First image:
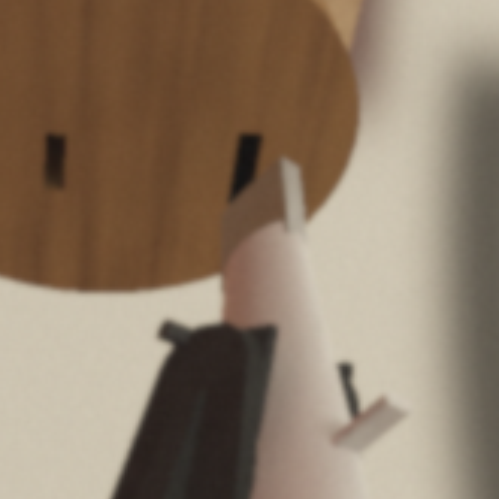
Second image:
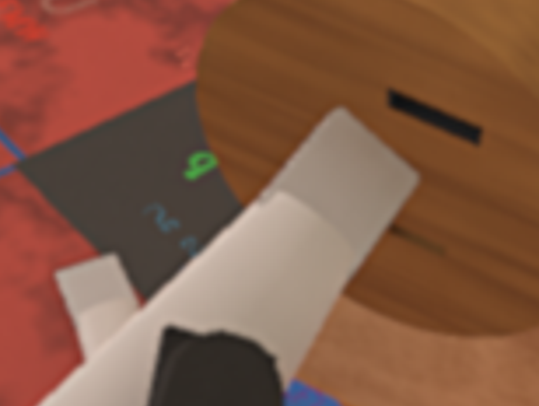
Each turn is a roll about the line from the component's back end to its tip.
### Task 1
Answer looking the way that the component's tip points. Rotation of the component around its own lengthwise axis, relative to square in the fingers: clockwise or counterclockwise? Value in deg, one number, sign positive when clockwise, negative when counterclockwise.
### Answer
-10

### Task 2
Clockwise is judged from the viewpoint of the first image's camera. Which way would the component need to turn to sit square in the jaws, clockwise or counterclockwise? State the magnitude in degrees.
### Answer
Clockwise, 10°

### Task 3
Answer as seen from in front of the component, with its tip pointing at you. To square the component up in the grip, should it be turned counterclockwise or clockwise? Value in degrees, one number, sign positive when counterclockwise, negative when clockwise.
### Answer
10

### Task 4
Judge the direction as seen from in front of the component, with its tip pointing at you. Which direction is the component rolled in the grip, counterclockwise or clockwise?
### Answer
Clockwise
